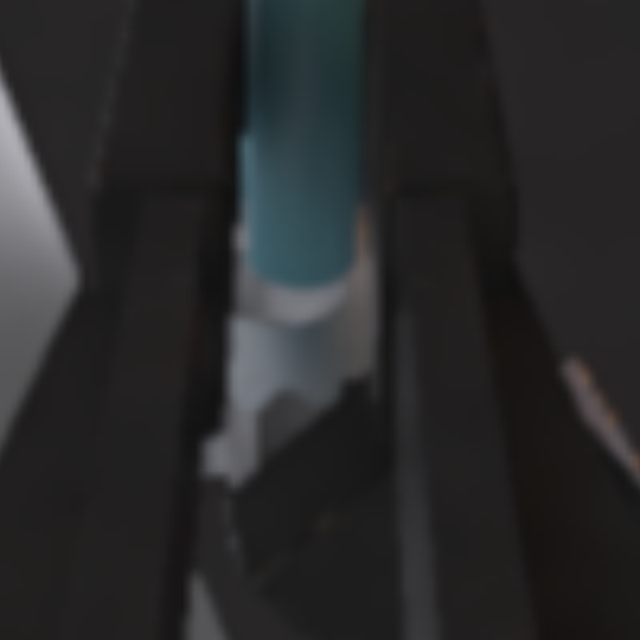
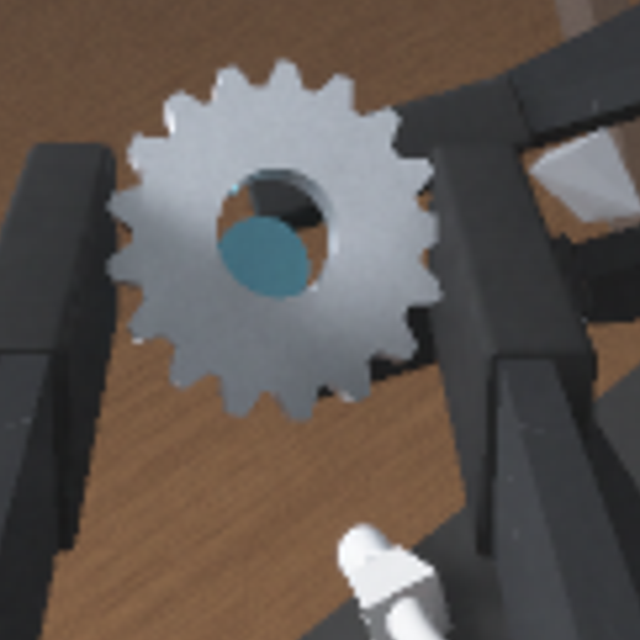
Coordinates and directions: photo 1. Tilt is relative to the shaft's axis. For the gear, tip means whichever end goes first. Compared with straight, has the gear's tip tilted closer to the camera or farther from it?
Farther from the camera.

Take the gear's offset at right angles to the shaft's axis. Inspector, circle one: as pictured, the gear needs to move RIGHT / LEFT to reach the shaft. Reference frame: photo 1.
Right

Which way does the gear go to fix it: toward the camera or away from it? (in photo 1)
Away from the camera, 1.8 mm.
